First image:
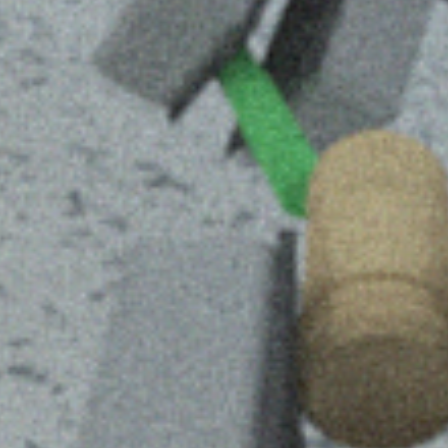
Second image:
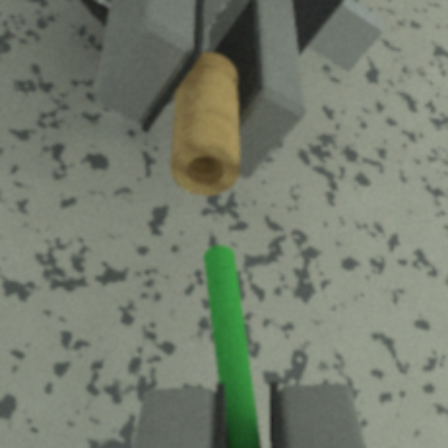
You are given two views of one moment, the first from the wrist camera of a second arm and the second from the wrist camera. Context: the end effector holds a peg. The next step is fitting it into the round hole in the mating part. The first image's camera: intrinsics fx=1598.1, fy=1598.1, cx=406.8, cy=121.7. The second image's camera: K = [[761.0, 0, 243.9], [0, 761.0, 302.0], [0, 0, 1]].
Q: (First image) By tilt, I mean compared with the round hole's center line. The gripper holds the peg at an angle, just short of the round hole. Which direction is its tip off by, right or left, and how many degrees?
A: Right, 13 degrees
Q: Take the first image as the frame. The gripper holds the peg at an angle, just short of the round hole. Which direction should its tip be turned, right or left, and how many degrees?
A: Left, 13 degrees
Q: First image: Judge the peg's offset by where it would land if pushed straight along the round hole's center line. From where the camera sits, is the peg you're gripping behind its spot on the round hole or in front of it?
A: Behind
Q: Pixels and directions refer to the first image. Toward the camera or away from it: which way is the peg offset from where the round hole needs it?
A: Away
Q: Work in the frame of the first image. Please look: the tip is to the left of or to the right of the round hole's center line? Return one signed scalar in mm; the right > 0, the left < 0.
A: -5.8
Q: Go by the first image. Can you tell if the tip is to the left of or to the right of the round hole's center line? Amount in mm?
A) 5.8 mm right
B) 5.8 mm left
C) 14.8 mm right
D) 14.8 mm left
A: B
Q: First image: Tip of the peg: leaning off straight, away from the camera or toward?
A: Toward
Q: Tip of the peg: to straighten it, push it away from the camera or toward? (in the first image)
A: Away
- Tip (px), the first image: (307, 195)
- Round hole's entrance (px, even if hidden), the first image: (379, 191)
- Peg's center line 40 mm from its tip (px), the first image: (235, 67)
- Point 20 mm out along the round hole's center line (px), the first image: (378, 79)
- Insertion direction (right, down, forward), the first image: [0.02, 0.45, -0.89]
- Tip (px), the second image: (218, 251)
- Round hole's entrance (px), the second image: (205, 171)
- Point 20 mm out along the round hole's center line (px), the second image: (203, 264)
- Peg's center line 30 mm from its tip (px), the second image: (242, 437)
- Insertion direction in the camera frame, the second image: [-0.02, -0.76, 0.65]
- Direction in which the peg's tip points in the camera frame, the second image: [-0.13, -0.89, 0.43]
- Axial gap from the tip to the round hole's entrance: 9.5 mm
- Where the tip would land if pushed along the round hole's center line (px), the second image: (218, 209)
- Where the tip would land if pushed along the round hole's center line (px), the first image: (303, 255)
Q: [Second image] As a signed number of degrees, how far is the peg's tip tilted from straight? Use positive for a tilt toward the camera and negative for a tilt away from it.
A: +14°
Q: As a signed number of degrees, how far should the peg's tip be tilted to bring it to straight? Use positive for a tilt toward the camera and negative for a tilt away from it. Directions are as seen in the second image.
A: -14°
